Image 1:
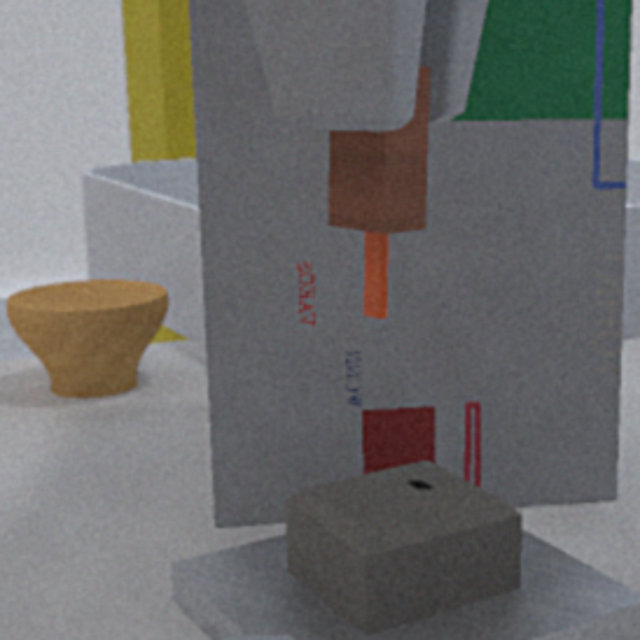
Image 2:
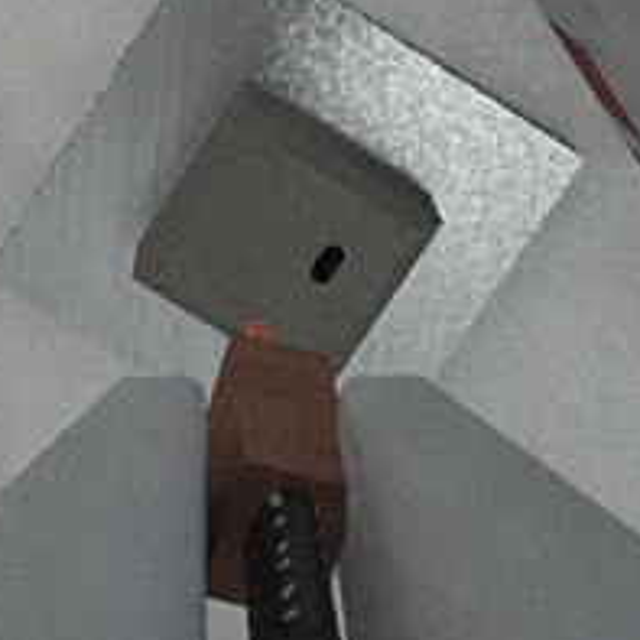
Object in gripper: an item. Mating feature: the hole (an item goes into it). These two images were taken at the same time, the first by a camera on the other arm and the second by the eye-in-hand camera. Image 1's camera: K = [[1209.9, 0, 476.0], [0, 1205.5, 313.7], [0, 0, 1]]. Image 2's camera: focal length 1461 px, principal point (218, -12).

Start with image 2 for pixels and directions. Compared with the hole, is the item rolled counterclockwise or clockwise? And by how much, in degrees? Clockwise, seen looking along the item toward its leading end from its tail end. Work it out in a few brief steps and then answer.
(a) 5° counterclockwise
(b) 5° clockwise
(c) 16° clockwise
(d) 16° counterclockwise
Across its leading end, its midline runs from (245, 336) to (262, 341)
Matched to the hole, that would run from (246, 334) to (261, 343)
So it's rolled about 16° counterclockwise
Final answer: d

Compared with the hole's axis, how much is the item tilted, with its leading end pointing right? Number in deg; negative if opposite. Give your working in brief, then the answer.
Leading end at (254, 338)
30 mm back along its center line: (279, 533)
If it were straight, that would be at (263, 524)
The difference has a component of 14.8 px right
At about 15.91 px/mm, that's 14.8 / 15.91 = 0.9 mm
Its tail end leans asin(0.9 / 30) = 2° that way, so its leading end points left
Final answer: -2

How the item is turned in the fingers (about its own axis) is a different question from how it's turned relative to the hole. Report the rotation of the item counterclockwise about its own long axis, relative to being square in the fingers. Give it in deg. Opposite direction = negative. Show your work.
Across its leading end, its midline runs from (245, 336) to (262, 341)
Square in the fingers, that would run from (245, 339) to (262, 338)
So it's rolled about 17° clockwise
Final answer: -17

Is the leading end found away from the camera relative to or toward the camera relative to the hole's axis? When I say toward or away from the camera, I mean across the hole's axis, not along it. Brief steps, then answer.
Image 2: leading end at (254, 338), hole at (327, 264)
Image 1: leading end at (375, 316), hole at (420, 484)
Let g be the gap along the axis, d the offset away from image 2's camera, and s the offset to the right in image 2
s ≈ -7.4 mm
In image 2 it looks 4.8 mm out along the axis: 0.34 g + 0.94 d + 0.07 s = 4.8
In image 1 it looks 21.1 mm out along the axis: 0.93 g - 0.11 d + 0.34 s = 21.1
Solving: g = 25.0 mm, d = -3.4 mm
Final answer: toward

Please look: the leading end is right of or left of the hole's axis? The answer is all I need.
left

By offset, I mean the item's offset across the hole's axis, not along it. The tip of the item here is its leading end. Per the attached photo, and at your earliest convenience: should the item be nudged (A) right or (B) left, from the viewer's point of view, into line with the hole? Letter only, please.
A

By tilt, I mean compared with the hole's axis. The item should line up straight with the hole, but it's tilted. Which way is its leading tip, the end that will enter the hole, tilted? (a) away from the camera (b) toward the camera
b
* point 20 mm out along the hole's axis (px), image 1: (418, 342)
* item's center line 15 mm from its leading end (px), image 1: (377, 198)
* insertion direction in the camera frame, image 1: [0.00, 0.97, 0.23]
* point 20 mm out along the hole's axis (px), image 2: (343, 342)
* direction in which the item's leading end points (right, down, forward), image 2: [-0.03, -0.17, 0.98]
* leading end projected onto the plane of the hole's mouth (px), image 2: (249, 242)
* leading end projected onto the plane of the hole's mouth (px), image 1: (378, 502)
